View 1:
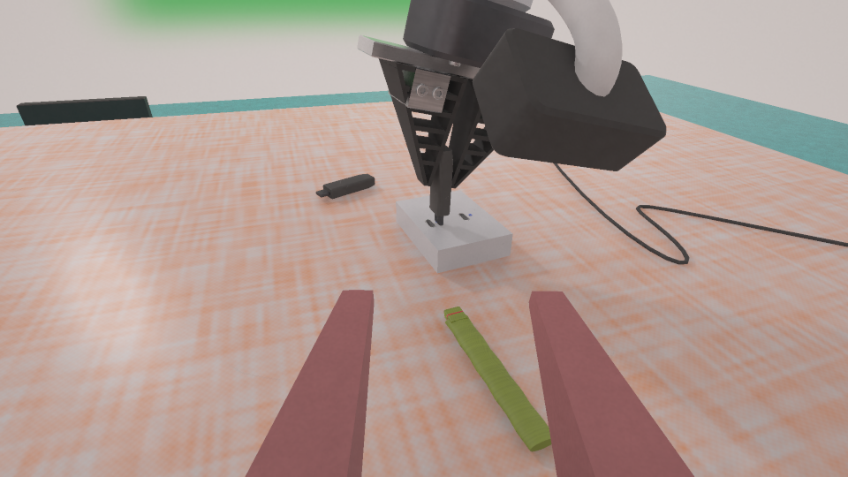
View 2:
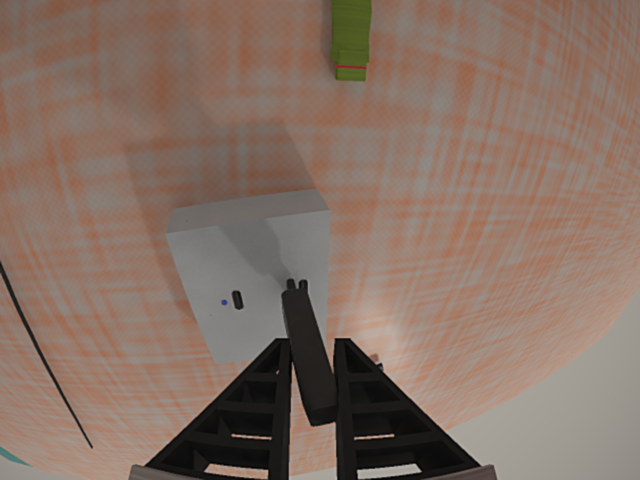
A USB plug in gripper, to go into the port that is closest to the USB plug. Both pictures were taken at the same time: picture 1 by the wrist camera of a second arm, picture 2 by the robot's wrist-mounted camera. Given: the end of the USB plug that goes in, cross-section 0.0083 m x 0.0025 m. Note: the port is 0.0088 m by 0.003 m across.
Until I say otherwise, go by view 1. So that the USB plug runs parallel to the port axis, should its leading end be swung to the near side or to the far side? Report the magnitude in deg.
1 degree to the far side

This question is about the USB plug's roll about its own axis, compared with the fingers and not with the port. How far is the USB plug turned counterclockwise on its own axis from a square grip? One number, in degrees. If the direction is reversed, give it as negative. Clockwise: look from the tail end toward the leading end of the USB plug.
0

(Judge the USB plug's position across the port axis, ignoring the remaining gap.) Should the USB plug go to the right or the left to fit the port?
It should go to the left.

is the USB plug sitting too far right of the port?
yes

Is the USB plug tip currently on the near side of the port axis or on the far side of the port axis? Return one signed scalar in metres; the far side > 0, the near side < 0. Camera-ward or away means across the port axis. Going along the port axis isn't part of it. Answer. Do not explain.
0.000

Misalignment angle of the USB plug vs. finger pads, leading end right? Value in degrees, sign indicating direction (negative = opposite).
13
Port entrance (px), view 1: [430, 223]
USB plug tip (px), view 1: [438, 222]
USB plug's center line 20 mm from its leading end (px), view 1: [440, 189]
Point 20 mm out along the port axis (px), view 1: [430, 190]
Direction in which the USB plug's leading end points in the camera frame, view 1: [-0.03, 0.86, 0.50]
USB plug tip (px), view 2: [290, 287]
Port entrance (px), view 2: [303, 289]
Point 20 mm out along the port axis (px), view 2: [319, 337]
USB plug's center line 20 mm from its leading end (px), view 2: [303, 338]
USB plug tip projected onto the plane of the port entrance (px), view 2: [290, 286]
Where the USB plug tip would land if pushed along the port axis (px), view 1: [438, 223]

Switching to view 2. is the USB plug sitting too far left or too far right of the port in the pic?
too far left

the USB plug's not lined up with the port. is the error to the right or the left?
to the left
